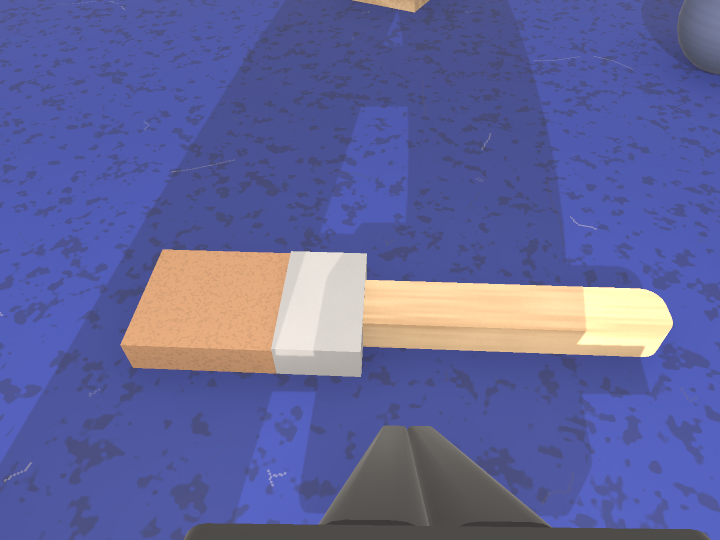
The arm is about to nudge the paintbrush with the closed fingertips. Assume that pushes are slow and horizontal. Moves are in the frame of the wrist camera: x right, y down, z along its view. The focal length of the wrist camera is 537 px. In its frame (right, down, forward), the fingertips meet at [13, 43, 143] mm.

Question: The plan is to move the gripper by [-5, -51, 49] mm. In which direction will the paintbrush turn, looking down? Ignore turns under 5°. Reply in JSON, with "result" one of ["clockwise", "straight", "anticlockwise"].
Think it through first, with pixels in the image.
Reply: The push goes from [407, 432] to [380, 247].
In the image, it goes mostly up.
The center of mass is at [357, 312].
The push's line passes right of the center of mass.
Pushing up, right of the center of mass, turns it counterclockwise.
Answer: {"result": "anticlockwise"}
